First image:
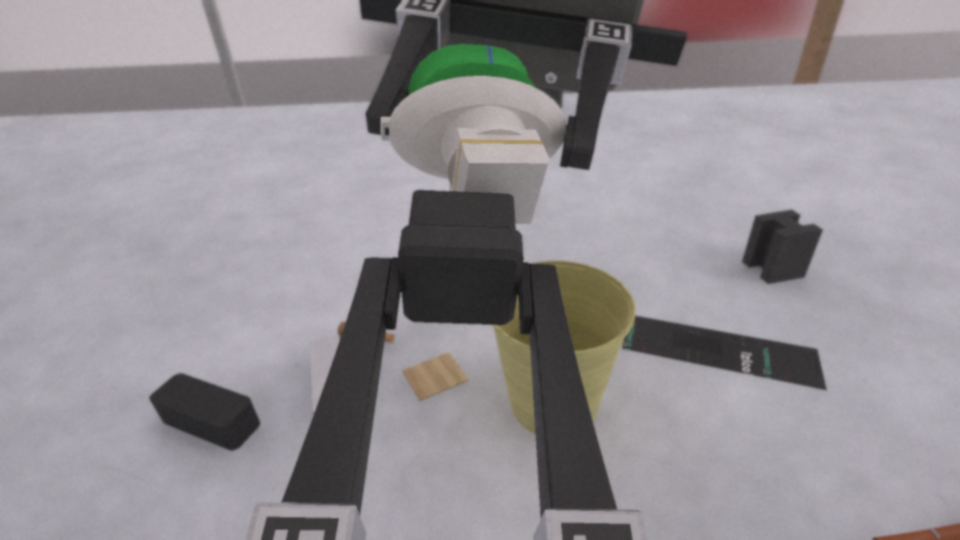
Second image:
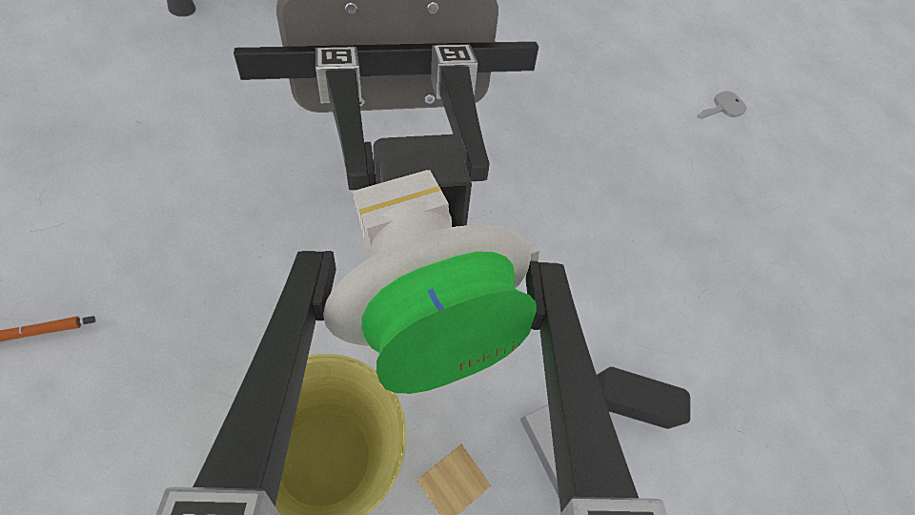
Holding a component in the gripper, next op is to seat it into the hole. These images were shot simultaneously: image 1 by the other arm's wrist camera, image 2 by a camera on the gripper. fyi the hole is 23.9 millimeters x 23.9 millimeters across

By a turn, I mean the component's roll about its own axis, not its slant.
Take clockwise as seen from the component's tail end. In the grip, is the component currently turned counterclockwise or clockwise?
counterclockwise

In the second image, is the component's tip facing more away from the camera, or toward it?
away
